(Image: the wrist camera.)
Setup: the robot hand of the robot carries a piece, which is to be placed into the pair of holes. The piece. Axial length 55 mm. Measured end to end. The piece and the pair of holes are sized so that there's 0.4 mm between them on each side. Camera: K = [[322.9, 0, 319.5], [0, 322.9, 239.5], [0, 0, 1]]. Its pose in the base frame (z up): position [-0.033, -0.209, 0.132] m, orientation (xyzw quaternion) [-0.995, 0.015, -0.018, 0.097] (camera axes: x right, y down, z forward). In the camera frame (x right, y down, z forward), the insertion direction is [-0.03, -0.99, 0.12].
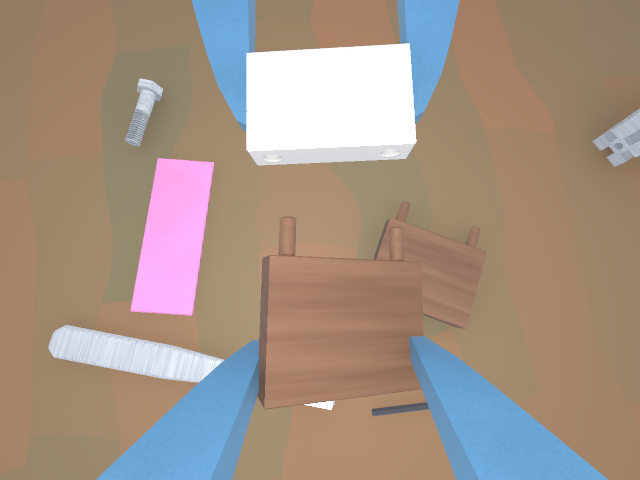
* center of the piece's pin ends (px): (345, 222)
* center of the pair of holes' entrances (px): (330, 155)
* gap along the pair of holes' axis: 23.9 mm
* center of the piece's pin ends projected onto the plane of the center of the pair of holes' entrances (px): (343, 155)
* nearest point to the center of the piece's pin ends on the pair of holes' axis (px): (333, 223)
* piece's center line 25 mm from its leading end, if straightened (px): (348, 297)
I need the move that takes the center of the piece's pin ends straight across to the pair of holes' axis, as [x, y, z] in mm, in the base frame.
[-4.4, 0.0, 0.3]
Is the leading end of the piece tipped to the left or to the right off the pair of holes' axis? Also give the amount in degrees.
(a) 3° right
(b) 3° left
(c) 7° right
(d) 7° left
a
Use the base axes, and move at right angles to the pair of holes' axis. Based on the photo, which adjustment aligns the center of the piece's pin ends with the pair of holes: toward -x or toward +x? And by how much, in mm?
-x, 4.4 mm
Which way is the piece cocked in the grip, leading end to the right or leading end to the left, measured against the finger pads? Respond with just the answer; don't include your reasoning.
right
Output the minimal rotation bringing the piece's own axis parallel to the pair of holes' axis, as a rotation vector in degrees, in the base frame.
[1, 0, 3]
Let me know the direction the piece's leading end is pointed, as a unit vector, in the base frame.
[0.05, 1.00, 0.06]
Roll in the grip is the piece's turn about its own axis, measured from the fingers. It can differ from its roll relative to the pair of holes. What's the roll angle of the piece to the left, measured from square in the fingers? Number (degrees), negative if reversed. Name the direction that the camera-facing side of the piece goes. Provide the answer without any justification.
-24
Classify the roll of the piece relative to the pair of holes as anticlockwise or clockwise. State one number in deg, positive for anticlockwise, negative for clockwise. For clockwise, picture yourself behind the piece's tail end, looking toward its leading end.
-24
